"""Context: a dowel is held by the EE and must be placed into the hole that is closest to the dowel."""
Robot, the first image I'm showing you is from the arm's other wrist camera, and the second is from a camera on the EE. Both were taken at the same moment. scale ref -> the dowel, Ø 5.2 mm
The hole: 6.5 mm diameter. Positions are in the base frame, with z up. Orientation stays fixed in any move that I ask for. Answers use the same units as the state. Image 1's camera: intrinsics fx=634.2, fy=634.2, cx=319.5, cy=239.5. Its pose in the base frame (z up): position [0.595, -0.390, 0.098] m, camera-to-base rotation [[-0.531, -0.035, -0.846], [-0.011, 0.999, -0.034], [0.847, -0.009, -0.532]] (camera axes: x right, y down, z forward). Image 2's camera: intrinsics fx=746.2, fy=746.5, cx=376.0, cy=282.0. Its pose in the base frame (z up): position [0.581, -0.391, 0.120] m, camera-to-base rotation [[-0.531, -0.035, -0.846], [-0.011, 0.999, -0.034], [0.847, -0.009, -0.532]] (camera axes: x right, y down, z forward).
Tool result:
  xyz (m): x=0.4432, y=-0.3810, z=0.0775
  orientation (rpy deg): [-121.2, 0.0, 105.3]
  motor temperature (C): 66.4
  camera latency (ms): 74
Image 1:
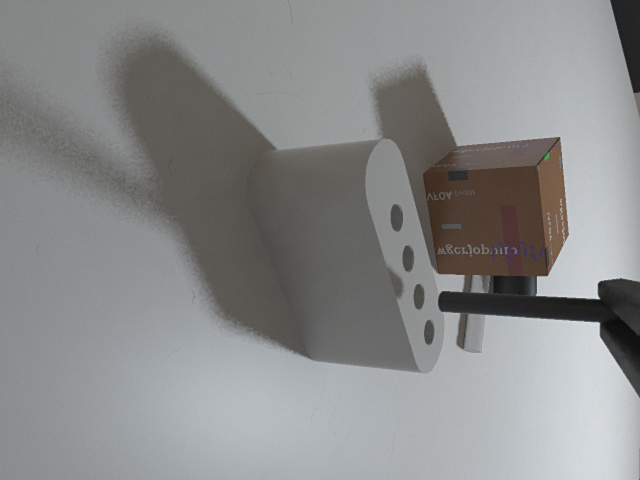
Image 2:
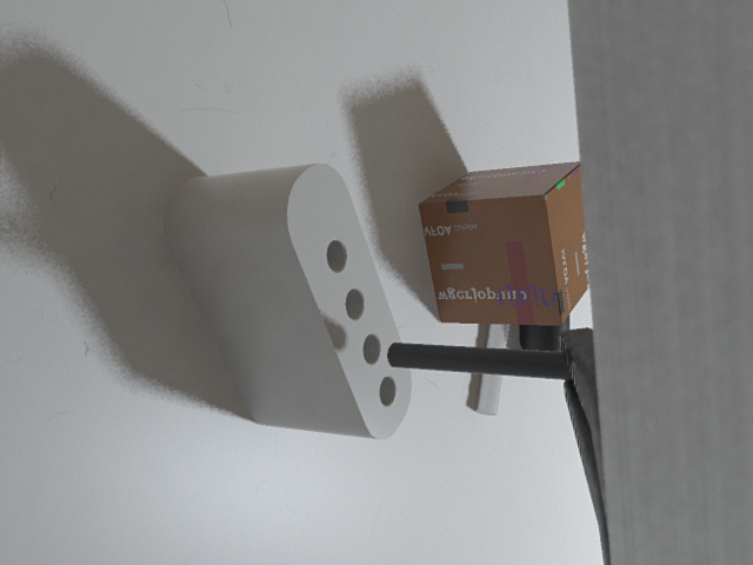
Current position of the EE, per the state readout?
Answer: x=0.4432, y=-0.3810, z=0.0775

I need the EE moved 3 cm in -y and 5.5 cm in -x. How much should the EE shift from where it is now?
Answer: x=-0.0550, y=-0.0300, z=0.0000

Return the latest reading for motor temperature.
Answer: 66.4 C
